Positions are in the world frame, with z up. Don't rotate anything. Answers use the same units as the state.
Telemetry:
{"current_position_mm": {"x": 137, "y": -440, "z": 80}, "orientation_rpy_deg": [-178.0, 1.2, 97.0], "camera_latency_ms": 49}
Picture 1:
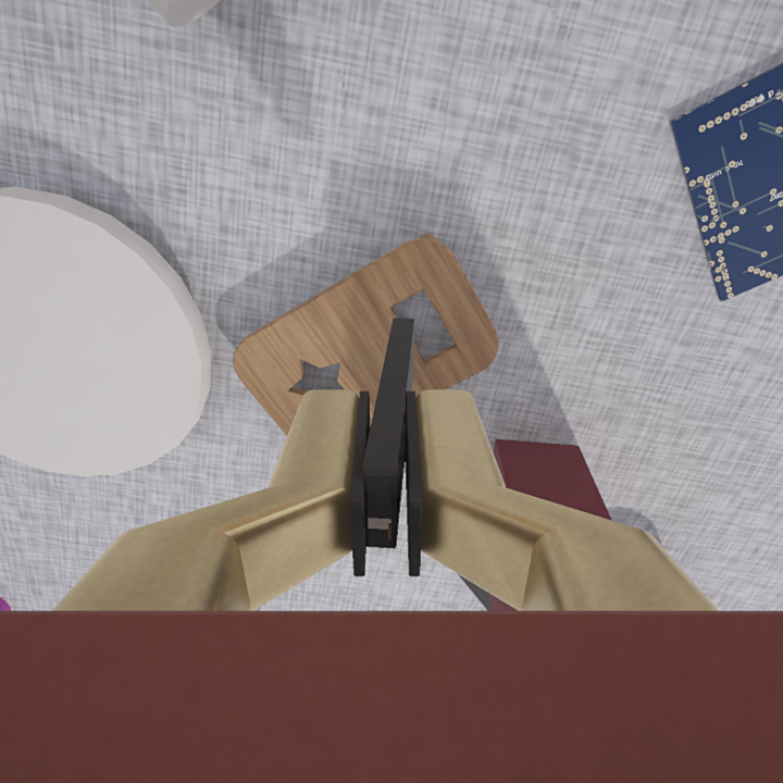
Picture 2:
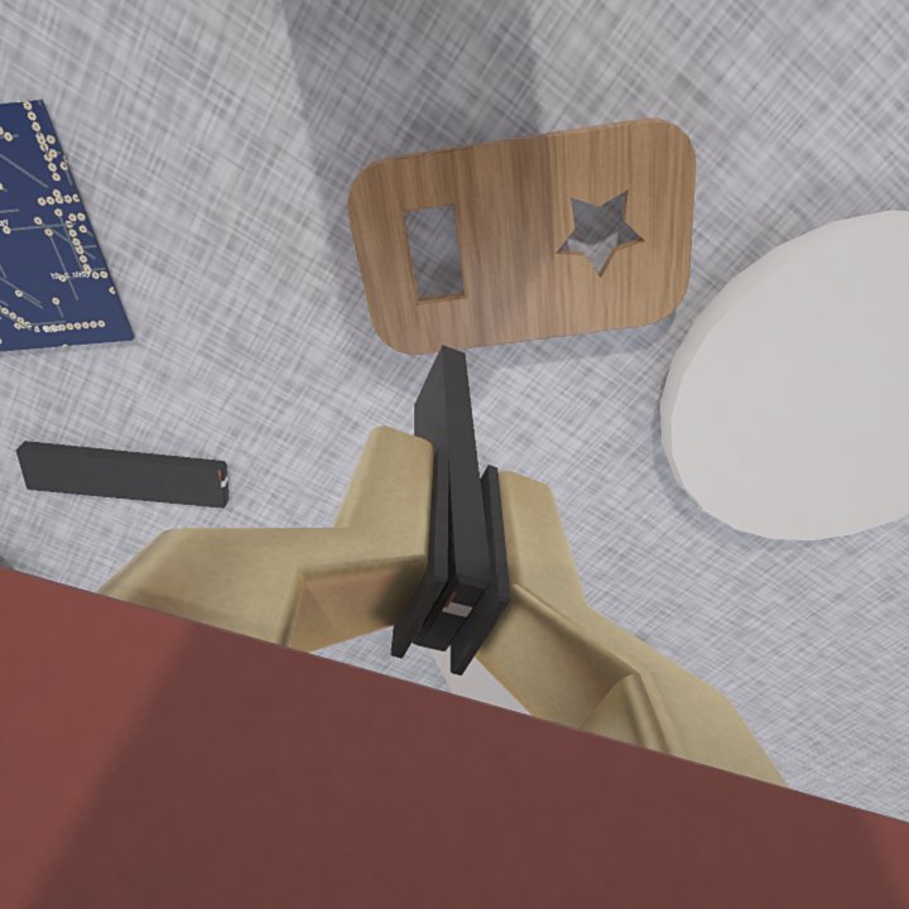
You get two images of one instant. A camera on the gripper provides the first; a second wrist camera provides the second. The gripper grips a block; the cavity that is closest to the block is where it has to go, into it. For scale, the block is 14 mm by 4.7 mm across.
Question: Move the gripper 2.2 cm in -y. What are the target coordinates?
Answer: {"x": 137, "y": -462, "z": 80}
